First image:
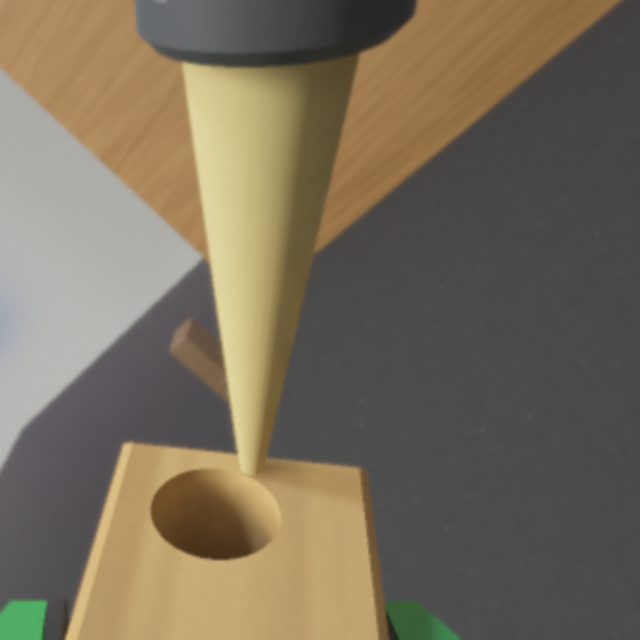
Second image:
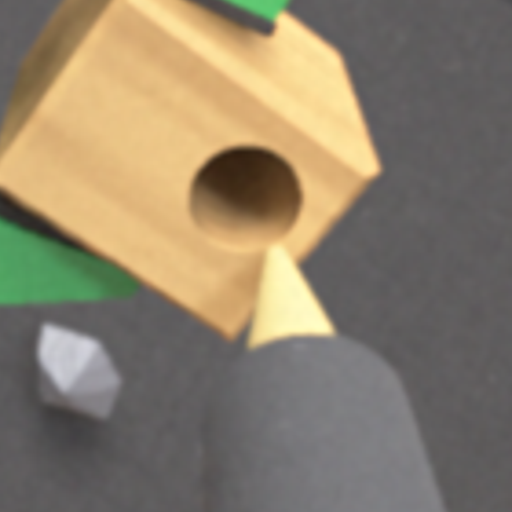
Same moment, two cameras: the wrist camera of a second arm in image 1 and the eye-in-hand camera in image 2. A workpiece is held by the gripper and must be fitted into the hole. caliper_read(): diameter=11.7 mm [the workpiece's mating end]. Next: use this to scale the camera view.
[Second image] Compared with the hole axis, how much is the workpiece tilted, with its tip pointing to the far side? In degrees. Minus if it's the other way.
5
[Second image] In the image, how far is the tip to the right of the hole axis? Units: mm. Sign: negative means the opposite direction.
2.4
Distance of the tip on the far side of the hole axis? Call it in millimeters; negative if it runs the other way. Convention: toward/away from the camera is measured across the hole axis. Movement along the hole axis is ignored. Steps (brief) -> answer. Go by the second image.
The second image: tip at (275, 256), hole at (245, 199)
The first image: tip at (252, 467), hole at (214, 510)
Let g be the gap along the axis, d the offset away from the second image's camera, and s the offset to the right in the second image
s ≈ 2.4 mm
In the second image it looks 6.5 mm out along the axis: 0.4 g + 0.92 d - 0.02 s = 6.5
In the first image it looks 4.9 mm out along the axis: 0.71 g + 0.5 d + 0.5 s = 4.9
Solving: g = 0.3 mm, d = 7.0 mm
So: 7.0
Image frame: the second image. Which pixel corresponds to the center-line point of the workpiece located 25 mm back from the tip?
(292, 351)
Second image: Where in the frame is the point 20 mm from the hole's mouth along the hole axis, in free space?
(256, 285)
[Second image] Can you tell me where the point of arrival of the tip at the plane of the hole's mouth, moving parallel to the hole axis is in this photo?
(275, 255)
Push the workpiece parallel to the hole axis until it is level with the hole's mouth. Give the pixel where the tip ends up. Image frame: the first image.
(251, 469)
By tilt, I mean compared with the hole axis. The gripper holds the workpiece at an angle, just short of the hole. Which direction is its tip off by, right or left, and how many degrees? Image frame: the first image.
Right, 4 degrees
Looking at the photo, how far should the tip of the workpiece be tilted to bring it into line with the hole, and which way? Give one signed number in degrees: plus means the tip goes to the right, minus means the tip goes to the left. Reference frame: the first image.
-4°
